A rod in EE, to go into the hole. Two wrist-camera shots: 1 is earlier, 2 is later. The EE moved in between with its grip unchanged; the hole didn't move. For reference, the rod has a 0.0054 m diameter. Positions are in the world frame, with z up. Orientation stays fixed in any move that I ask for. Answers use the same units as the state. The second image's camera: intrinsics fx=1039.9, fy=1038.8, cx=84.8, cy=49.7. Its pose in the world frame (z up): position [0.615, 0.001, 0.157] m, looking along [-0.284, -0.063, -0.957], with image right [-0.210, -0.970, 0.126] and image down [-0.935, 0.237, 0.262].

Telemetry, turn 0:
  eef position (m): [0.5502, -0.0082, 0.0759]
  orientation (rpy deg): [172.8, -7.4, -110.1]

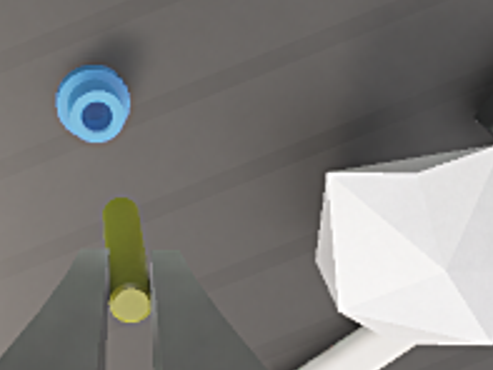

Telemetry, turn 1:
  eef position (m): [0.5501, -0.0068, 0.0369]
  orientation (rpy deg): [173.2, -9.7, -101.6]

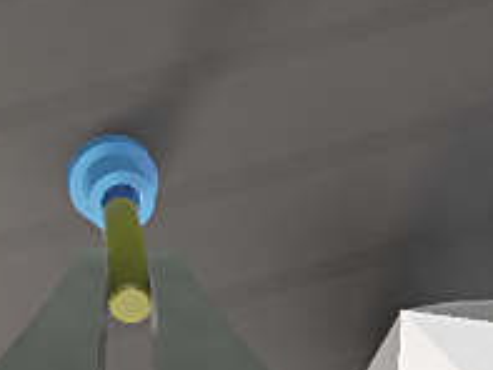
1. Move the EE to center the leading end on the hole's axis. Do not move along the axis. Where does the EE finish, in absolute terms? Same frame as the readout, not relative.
[0.5498, -0.0075, 0.0369]
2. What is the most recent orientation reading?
[173.2, -9.7, -101.6]
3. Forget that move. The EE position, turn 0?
[0.5502, -0.0082, 0.0759]
